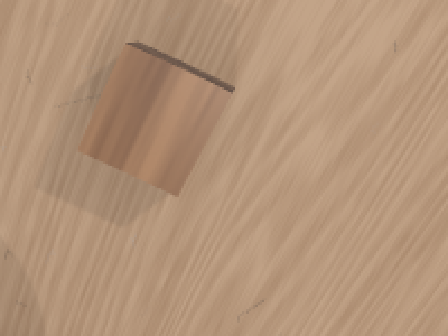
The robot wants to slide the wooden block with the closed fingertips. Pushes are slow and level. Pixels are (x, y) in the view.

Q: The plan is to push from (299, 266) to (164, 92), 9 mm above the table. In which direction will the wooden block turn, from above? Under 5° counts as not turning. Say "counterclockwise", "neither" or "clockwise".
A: counterclockwise
